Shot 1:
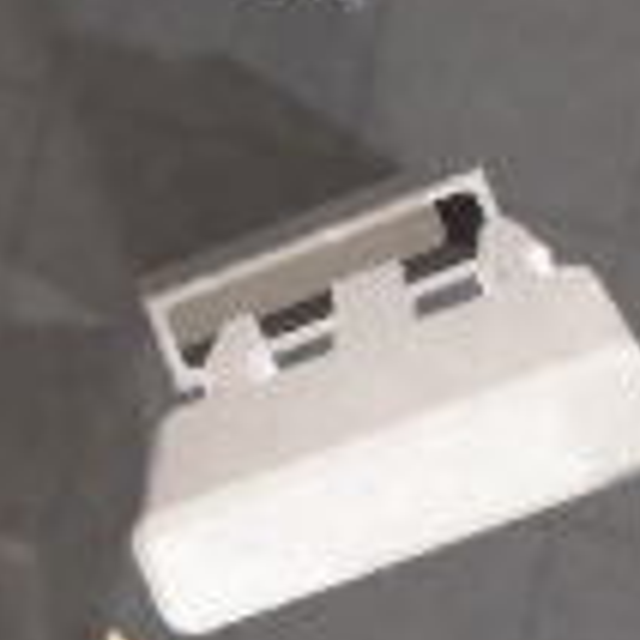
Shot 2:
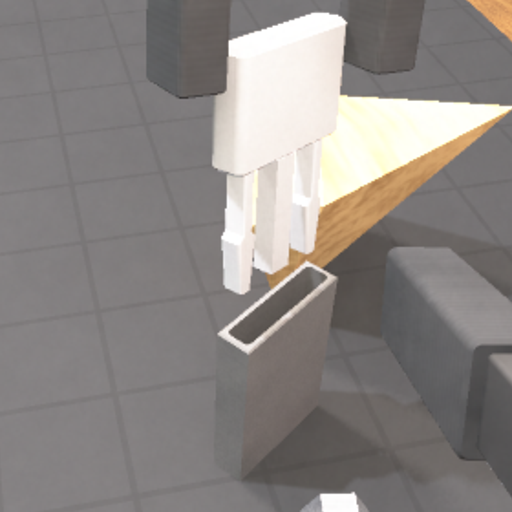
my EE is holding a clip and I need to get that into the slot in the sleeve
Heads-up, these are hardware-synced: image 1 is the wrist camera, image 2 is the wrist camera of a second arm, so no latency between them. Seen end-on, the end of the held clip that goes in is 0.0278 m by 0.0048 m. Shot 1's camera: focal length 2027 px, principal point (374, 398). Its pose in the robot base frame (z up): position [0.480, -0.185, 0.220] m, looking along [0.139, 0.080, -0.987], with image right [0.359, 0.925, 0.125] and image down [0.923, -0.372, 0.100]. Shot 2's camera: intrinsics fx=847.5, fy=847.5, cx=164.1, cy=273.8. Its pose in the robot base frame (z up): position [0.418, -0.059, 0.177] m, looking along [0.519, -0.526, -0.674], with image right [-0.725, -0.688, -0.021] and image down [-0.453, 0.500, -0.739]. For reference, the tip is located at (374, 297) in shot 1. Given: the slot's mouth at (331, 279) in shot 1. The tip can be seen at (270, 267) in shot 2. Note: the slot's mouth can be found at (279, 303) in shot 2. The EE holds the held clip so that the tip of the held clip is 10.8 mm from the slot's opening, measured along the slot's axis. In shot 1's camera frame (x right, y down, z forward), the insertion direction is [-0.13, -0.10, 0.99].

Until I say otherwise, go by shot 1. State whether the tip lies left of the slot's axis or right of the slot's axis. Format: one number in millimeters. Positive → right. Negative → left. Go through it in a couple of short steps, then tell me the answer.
Tip at (374, 297), slot at (331, 279)
Gap along the axis ≈ 10.8 mm
Pushed straight in, it lands at (359, 290)
Its miss has a component of 28.0 px right
Scale that way ≈ 11.51 px/mm
Offset = 28.0 / 11.51 = 2.4 mm
So: +2.4
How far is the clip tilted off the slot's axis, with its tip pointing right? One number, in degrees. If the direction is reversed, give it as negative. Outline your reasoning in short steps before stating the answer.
Tip at (374, 297)
30 mm back along its center line: (389, 401)
If it were straight, that would be at (431, 320)
The difference has a component of 40.3 px left
At about 14.83 px/mm, that's 40.3 / 14.83 = 2.7 mm
Its back end leans asin(2.7 / 30) = 5° that way, so its tip points right
So: +5
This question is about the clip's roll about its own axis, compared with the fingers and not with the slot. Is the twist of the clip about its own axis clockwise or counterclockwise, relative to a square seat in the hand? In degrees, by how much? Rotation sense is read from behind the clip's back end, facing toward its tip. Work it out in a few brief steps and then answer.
Across its tip, its midline runs from (231, 350) to (520, 243)
Square in the fingers, that would run from (220, 297) to (528, 297)
So it's rolled about 21° counterclockwise
So: 21° counterclockwise
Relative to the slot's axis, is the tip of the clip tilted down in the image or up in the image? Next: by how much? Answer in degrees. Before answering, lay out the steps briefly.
Tip at (374, 297)
30 mm back along its center line: (389, 401)
If it were straight, that would be at (431, 320)
The difference has a component of 81.6 px down in the image
At about 14.93 px/mm, that's 81.6 / 14.93 = 5.5 mm
Its back end leans asin(5.5 / 30) = 11° that way, so its tip points up in the image
So: 11° up
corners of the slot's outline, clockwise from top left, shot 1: (161, 309), (473, 185), (498, 249), (187, 373)
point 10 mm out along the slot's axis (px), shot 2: (282, 269)
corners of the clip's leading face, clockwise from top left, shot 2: (223, 286), (296, 242), (314, 249), (241, 295)
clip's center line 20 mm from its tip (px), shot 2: (275, 180)
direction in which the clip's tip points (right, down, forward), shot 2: [0.02, 0.86, 0.51]
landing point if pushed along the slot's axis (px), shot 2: (267, 304)
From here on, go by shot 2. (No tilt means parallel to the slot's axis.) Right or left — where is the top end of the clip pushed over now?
It is pushed over to the left.
